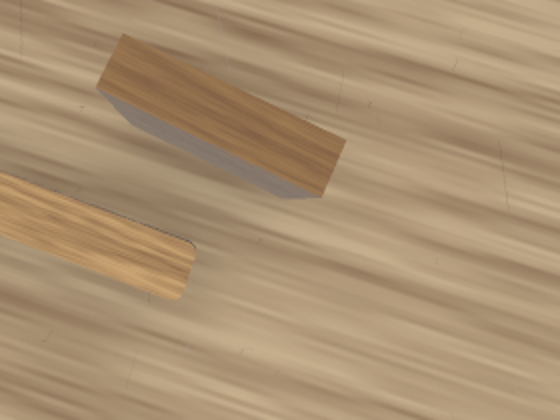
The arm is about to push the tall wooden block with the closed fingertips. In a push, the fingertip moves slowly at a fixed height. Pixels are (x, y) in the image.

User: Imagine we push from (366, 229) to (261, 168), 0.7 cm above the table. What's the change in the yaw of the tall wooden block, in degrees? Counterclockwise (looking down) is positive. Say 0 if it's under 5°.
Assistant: 0
